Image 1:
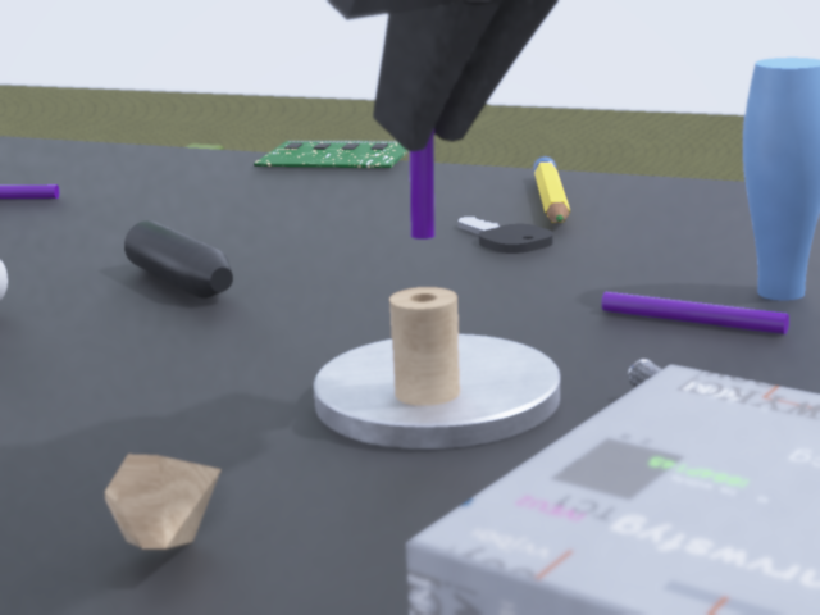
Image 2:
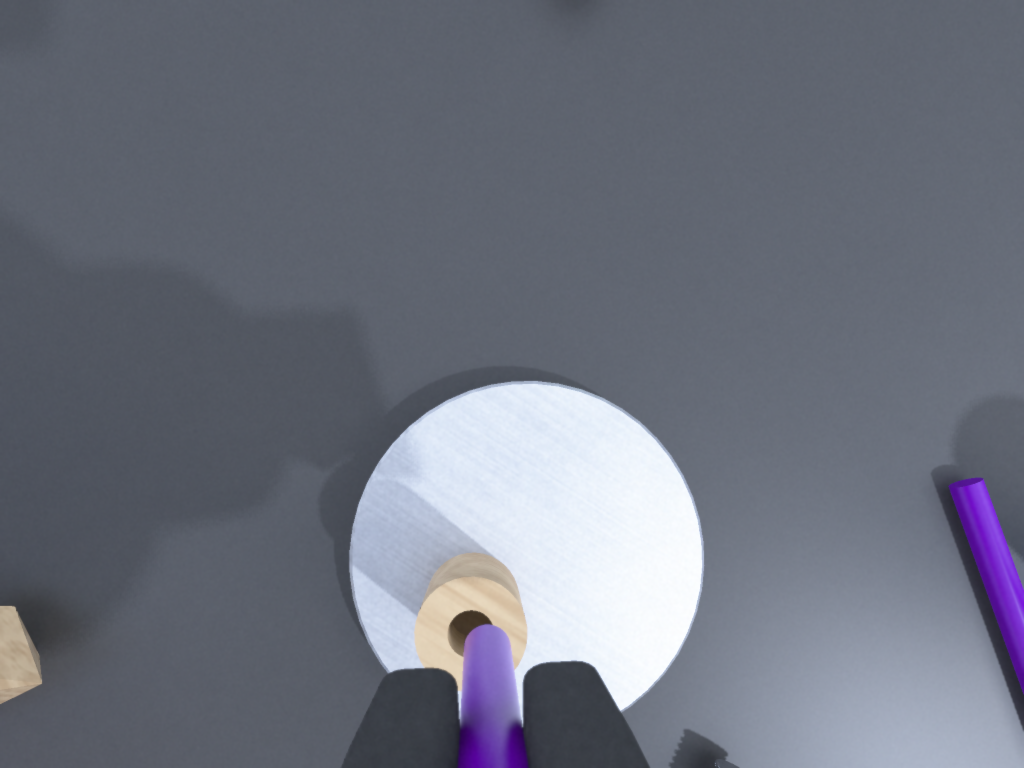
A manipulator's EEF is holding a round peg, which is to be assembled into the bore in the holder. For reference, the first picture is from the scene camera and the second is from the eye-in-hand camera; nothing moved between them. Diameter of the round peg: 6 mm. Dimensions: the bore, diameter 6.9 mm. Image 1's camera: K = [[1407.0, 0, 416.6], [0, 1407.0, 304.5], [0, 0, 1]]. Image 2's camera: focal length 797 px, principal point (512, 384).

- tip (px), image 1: (422, 236)
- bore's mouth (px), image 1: (423, 297)
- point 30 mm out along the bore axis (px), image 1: (418, 179)
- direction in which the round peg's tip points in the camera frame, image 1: [0.01, 0.94, 0.34]
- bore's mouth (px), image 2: (471, 634)
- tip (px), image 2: (487, 648)
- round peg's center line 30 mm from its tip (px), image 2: (491, 746)
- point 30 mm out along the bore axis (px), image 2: (467, 700)
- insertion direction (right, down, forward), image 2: [-0.04, 0.07, 1.00]
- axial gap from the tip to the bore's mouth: 15.0 mm
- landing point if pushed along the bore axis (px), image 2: (486, 621)
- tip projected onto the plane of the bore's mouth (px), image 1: (425, 294)
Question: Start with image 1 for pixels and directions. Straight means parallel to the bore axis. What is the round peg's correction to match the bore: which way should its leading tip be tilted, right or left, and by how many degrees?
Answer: Right, 2 degrees
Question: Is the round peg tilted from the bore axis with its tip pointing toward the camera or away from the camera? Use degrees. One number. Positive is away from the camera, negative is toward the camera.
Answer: 1
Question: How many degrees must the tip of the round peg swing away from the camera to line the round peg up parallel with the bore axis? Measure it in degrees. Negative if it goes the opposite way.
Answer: -1
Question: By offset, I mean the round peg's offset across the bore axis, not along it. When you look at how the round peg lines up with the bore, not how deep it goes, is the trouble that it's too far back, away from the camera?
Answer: Yes
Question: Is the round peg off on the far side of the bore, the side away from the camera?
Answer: Yes
